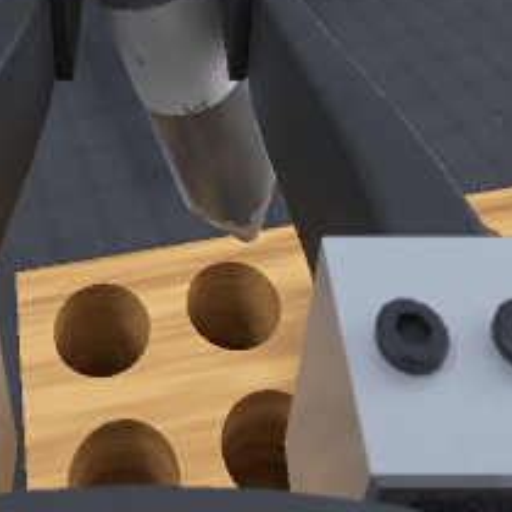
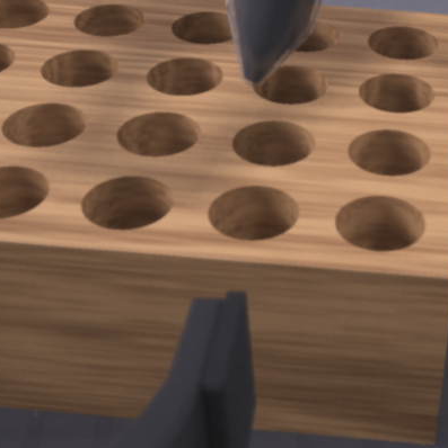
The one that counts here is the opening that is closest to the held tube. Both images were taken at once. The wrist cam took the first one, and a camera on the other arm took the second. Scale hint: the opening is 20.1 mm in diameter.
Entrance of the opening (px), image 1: (233, 303)
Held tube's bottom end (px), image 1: (247, 232)
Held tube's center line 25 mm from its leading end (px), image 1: (214, 143)
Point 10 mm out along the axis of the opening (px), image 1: (236, 275)
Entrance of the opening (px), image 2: (253, 212)
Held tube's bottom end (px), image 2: (251, 80)
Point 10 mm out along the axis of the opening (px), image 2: (251, 174)
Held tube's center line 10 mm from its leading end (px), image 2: (263, 38)
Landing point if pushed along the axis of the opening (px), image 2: (258, 199)
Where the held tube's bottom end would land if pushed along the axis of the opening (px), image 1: (238, 324)
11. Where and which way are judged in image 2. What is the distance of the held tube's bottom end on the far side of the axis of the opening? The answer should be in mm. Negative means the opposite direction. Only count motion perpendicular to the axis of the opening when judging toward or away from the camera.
4
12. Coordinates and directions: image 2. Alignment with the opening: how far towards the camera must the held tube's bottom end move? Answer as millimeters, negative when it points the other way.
4
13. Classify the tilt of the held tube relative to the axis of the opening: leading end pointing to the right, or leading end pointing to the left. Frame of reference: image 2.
Left
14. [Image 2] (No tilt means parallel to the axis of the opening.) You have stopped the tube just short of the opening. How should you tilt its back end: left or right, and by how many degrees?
Left, 15.6°
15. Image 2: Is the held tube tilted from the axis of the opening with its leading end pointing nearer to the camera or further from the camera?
Further
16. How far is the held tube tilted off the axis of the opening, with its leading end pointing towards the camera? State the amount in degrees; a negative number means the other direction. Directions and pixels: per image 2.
-6.5
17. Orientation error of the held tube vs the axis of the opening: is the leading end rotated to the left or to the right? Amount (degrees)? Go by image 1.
16.6° right
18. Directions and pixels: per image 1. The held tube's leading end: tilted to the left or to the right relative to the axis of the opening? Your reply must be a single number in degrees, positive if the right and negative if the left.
16.6
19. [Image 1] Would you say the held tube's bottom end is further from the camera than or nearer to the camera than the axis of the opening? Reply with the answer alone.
Nearer
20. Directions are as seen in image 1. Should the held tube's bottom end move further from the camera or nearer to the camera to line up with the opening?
Further
